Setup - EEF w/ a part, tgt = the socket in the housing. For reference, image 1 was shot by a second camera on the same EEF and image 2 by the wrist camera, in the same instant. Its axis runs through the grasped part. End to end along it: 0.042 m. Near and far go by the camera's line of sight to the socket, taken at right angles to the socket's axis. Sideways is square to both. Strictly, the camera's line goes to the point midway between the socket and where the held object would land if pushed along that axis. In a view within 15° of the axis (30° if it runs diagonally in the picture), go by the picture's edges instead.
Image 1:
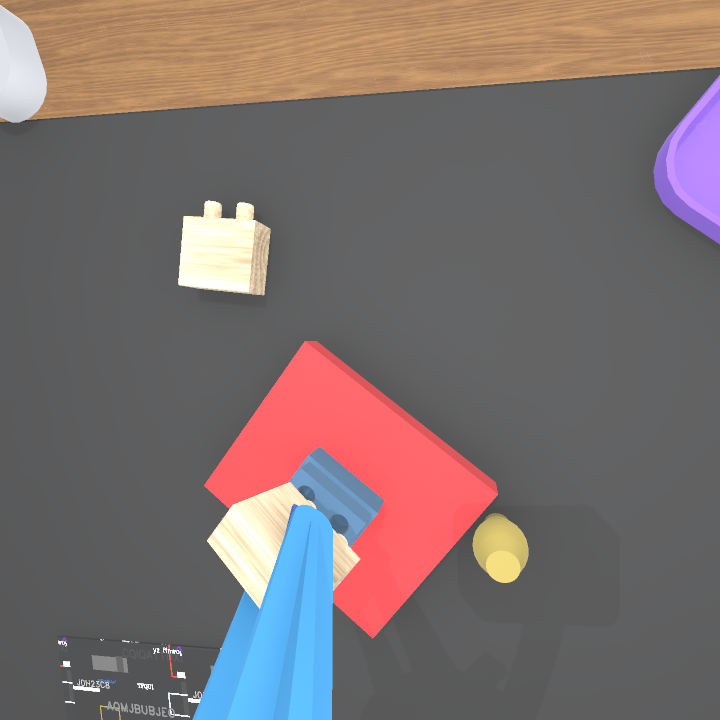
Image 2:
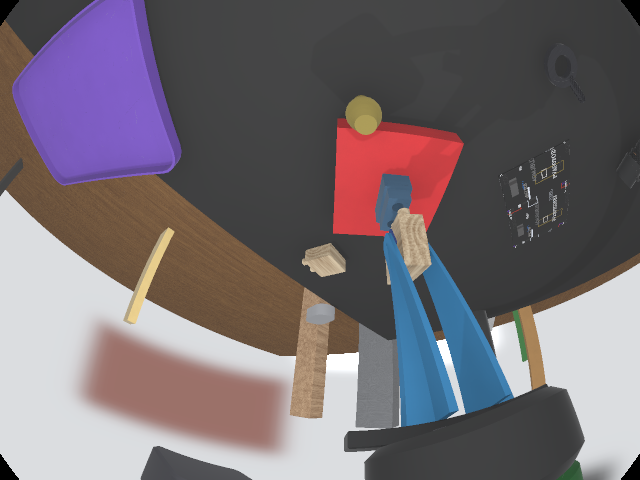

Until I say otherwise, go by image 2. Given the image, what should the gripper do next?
Swing the part's tail end 11° toward the camera, pivoting on its tip. Move the part 0.3 cm left and 0.4 cm away from the camera. Then guide it straight in.
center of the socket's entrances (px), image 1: (321, 510)
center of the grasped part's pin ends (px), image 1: (323, 526)
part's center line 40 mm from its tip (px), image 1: (259, 568)
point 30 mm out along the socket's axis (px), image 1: (292, 544)
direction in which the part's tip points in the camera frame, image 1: [0.41, 0.03, 0.91]
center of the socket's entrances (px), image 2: (395, 216)
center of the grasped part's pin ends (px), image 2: (399, 217)
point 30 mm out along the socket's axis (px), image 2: (400, 250)
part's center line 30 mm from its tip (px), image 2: (405, 258)
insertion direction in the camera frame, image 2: [0.08, -0.79, 0.61]
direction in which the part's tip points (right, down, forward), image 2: [0.03, -0.89, 0.45]
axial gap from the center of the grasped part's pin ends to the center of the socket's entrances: 0.6 cm
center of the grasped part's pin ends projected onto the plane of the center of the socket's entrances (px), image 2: (398, 211)
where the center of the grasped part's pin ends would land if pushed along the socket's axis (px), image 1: (328, 520)
